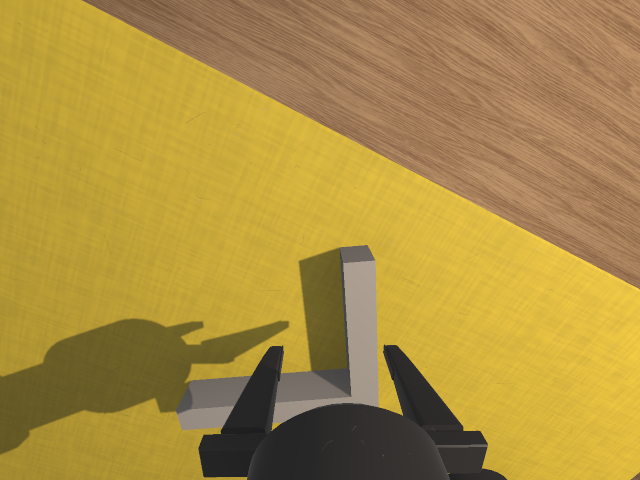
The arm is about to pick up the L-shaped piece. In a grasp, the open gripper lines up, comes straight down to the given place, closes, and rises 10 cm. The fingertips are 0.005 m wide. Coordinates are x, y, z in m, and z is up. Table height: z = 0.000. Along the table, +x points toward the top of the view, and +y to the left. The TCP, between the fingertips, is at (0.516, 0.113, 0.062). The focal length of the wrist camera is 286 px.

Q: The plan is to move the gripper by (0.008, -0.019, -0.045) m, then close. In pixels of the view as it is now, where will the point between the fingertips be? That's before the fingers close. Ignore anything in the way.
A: (356, 295)

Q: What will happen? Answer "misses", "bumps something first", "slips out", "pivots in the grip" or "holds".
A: holds

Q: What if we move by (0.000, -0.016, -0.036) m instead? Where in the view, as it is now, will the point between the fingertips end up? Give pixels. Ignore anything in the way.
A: (353, 312)

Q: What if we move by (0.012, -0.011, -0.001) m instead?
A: (353, 328)
